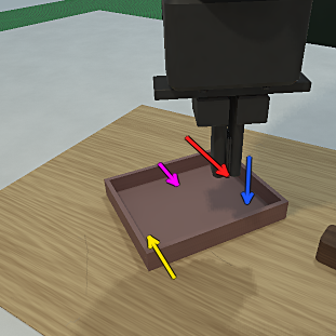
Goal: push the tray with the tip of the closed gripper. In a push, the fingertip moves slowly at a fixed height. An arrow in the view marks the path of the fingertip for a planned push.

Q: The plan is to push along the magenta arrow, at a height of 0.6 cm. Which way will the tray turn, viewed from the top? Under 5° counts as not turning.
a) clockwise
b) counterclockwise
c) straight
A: c
